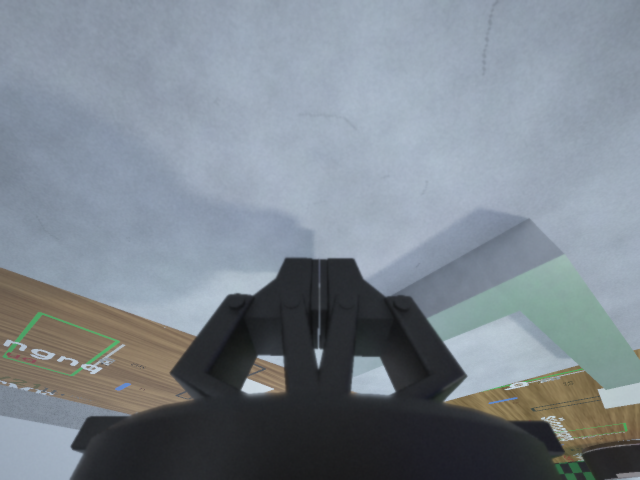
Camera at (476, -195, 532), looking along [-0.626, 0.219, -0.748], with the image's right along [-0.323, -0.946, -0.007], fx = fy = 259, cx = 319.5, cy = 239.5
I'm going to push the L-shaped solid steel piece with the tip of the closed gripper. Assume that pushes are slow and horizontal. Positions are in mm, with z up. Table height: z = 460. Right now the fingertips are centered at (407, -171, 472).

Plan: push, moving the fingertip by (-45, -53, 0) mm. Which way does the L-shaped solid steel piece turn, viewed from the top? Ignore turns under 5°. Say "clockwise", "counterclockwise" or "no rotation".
no rotation
